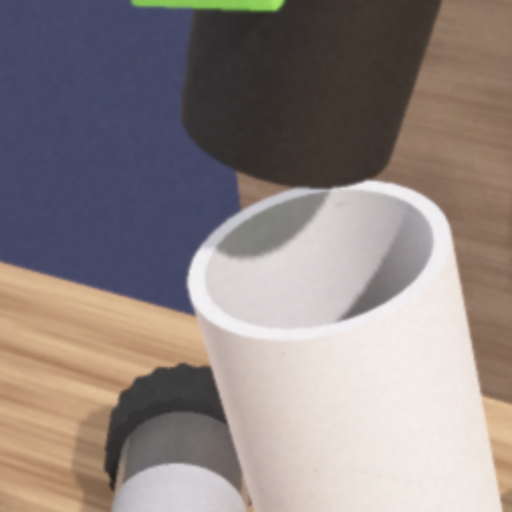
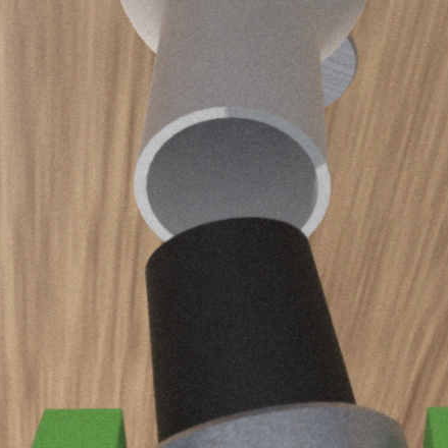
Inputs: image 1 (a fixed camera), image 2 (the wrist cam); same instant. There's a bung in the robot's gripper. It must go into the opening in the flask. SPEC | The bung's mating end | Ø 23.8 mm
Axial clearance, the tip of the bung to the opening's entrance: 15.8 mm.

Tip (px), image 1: (287, 128)
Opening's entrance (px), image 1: (318, 256)
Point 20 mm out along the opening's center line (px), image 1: (279, 92)
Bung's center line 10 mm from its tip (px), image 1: (306, 39)
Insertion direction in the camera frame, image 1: [0.20, 0.74, 0.65]
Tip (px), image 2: (228, 261)
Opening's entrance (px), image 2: (232, 189)
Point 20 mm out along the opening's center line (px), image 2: (227, 283)
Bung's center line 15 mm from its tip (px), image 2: (247, 367)
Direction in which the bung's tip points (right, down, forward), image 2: [-0.18, -0.81, 0.56]
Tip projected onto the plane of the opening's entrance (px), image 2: (231, 189)
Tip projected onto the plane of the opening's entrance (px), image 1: (317, 256)
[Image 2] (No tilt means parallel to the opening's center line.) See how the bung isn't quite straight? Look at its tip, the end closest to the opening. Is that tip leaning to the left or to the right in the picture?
Left
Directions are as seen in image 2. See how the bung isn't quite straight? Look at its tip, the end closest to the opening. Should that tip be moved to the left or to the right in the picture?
Right
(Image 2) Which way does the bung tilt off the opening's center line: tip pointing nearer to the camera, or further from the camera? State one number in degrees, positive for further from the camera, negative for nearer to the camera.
-20.0
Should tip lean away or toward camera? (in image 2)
away
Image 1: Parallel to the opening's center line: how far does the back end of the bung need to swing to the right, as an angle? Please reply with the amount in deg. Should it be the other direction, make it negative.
-22.9
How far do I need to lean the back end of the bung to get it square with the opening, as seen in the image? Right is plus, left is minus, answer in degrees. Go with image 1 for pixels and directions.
-22.9°
